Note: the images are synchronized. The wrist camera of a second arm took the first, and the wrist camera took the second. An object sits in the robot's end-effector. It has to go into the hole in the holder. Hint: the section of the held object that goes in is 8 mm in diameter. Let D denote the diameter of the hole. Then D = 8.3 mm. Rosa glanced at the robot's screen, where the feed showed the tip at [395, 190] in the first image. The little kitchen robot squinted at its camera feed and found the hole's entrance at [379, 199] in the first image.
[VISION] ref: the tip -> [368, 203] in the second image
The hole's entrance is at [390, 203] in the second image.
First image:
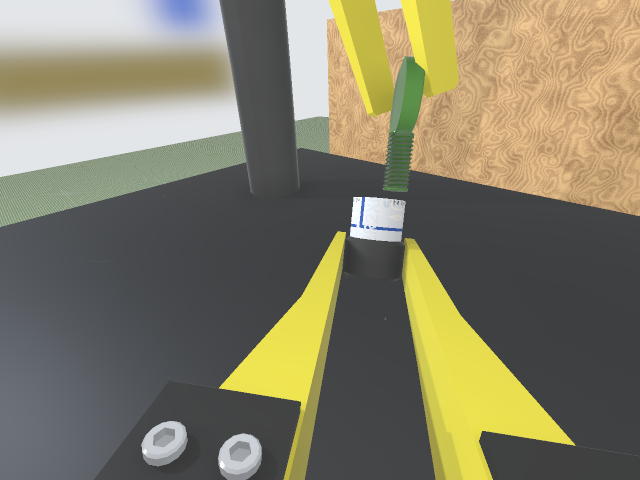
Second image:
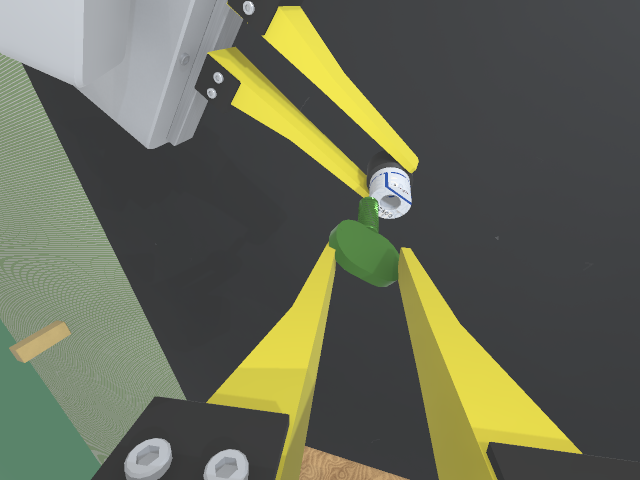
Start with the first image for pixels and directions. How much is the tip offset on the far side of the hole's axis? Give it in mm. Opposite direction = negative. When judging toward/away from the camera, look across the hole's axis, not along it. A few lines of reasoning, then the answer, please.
The first image: tip at [395, 190], hole at [379, 199]
The second image: tip at [368, 203], hole at [390, 203]
Let g be the gap along the axis, d the offset away from the first image's camera, and s the offset to the right in the first image
s ≈ 4.7 mm
In the first image it looks 3.0 mm out along the axis: 1.0 g - 0.05 d = 3.0
In the second image it looks -8.3 mm across the axis (right is positive): 0.66 d - 0.75 s = -8.3
Solving: g = 2.6 mm, d = -7.2 mm
=> -7.2
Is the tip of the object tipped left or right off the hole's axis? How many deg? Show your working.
Tip at [395, 190]
30 mm back along its center line: [406, 90]
If it were straight, that would be at [406, 90]
The difference has a component of 0.0 px left
At about 3.42 px/mm, that's 0.0 / 3.42 = 0.0 mm
Its back end leans asin(0.0 / 30) = 0° that way
=> 0°
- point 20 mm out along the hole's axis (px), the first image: [385, 138]
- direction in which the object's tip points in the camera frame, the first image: [-0.09, 0.99, 0.09]
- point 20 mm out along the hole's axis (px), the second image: [390, 238]
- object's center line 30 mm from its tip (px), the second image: [366, 260]
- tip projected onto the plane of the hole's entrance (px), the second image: [369, 199]
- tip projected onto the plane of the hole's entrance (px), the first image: [394, 199]
